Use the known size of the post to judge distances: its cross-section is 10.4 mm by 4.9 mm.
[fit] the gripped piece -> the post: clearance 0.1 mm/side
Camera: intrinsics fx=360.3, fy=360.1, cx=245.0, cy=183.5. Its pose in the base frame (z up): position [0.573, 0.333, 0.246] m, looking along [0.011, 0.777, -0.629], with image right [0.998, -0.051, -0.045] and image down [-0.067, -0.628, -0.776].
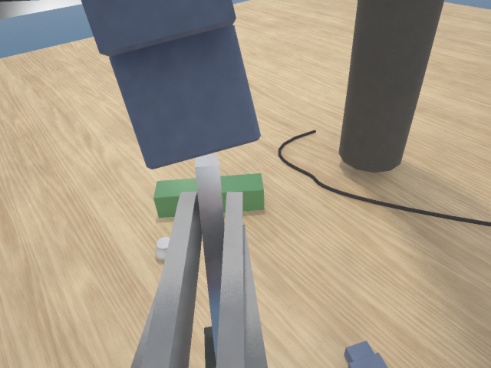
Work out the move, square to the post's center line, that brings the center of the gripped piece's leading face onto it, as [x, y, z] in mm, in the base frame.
[-3.4, 33.6, -13.0]
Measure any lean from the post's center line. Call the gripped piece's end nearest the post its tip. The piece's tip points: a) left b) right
b
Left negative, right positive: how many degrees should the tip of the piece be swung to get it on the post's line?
-10.6°
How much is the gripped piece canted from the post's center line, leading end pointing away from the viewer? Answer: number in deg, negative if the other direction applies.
-2.2
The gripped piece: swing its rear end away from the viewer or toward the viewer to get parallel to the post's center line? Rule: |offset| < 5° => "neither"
neither
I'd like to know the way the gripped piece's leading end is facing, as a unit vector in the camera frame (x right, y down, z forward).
[0.25, 0.93, 0.28]
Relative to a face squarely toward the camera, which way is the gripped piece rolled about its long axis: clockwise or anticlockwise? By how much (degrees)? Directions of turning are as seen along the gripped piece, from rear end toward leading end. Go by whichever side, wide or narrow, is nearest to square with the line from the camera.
clockwise, 1.8°
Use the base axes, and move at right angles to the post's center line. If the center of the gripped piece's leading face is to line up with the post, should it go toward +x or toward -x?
-x
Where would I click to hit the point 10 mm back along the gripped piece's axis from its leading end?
[176, 45]
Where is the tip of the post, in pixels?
[206, 160]
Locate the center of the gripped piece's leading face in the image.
[204, 141]
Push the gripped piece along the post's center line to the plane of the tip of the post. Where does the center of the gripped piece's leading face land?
[213, 232]
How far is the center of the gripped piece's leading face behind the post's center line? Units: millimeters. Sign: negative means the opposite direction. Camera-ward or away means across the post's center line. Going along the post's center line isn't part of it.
-36.2
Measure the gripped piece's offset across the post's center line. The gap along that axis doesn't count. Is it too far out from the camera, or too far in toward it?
Too far in toward the camera, 36.2 mm.
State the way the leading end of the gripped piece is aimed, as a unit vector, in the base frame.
[0.19, -0.37, -0.91]
